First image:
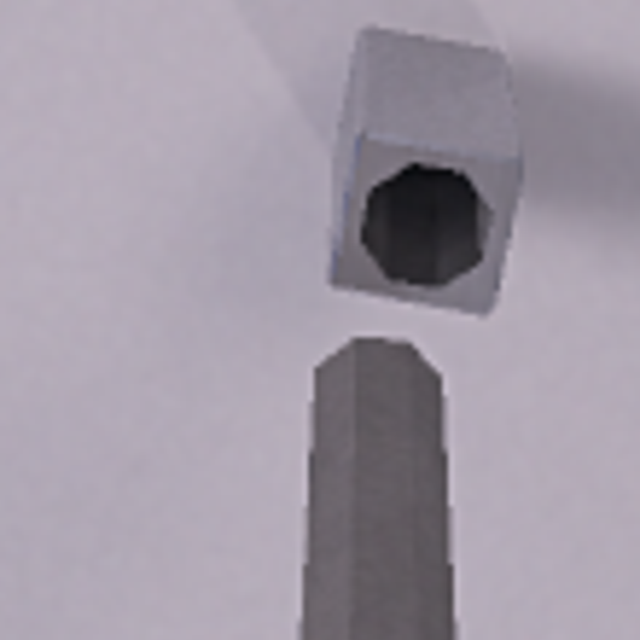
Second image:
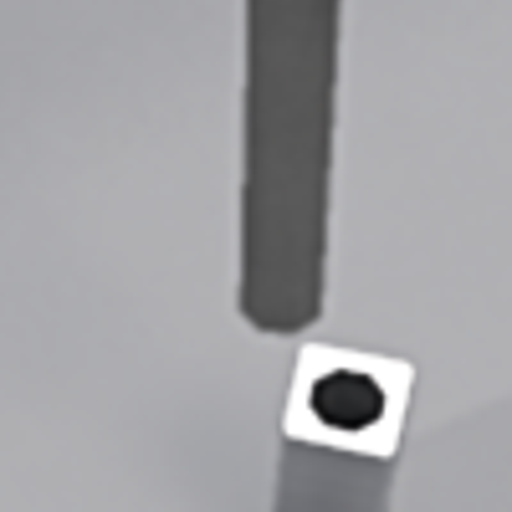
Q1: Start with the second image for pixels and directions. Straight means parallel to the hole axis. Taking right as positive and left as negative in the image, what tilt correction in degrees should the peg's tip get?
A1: -3°
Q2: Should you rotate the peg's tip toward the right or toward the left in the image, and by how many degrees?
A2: Toward the left, 3°
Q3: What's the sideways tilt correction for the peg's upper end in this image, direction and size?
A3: Right, 3°
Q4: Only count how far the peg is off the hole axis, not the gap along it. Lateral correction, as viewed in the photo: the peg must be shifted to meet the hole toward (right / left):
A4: Right
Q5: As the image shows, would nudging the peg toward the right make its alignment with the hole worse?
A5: No
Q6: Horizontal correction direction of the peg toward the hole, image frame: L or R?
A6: R
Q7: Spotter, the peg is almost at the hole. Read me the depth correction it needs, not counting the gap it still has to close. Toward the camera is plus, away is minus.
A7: +2.3 mm
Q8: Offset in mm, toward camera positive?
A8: -2.3 mm
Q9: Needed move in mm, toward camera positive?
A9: 2.3 mm
